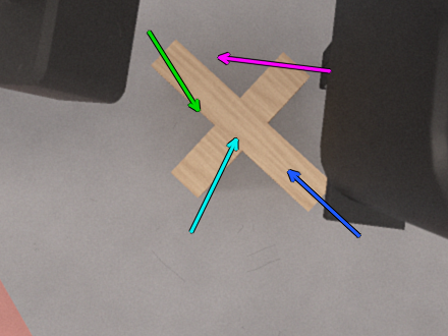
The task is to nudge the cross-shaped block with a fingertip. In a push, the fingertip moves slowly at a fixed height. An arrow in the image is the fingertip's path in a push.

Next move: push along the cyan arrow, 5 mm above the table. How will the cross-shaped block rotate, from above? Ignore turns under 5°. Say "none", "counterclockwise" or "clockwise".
clockwise
